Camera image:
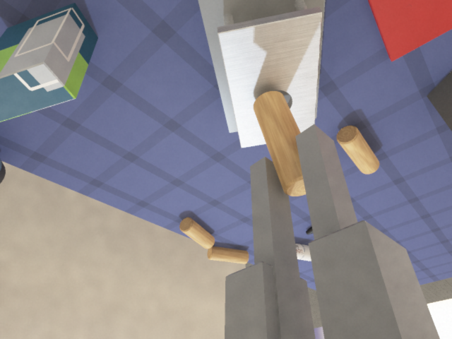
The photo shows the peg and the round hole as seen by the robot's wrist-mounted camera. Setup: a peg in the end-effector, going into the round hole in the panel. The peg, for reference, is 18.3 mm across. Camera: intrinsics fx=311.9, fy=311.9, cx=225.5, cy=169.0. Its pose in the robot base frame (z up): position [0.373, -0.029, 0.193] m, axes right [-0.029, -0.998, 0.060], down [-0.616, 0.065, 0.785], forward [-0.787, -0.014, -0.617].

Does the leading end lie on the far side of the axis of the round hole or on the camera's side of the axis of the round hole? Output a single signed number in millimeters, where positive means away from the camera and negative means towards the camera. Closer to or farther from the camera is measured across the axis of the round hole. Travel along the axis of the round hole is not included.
-5
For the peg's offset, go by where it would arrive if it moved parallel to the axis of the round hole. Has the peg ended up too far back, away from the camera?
No
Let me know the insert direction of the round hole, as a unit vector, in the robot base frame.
[0.00, 0.00, -1.00]
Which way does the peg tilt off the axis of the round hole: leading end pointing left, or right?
left
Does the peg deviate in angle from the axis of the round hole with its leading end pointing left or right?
left
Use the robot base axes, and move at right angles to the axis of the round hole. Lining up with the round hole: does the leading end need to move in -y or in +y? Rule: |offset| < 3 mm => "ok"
-y
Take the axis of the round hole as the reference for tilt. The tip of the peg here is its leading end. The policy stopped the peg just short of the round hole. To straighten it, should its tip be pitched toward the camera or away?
Its tip should be pitched away from the camera.
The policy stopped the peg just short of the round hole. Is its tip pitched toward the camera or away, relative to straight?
Its tip is pitched toward the camera.
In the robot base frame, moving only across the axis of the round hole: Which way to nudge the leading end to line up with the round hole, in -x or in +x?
-x
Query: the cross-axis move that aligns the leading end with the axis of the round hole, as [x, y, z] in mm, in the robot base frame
[-4.2, -4.6, 0.0]
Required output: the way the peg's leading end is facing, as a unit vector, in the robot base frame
[0.07, 0.15, -0.99]
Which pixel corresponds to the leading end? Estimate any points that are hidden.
[268, 102]
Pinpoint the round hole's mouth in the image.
[274, 104]
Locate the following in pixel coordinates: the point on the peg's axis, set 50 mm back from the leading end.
[298, 175]
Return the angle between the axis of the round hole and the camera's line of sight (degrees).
42 deg
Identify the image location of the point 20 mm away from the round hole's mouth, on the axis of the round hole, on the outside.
[280, 128]
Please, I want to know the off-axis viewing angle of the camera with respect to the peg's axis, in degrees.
48 deg
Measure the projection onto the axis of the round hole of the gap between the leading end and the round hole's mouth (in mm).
3 mm
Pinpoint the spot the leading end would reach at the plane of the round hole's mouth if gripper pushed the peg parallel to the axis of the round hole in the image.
[267, 99]
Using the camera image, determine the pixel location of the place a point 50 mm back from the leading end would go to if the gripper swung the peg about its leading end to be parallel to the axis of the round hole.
[283, 172]
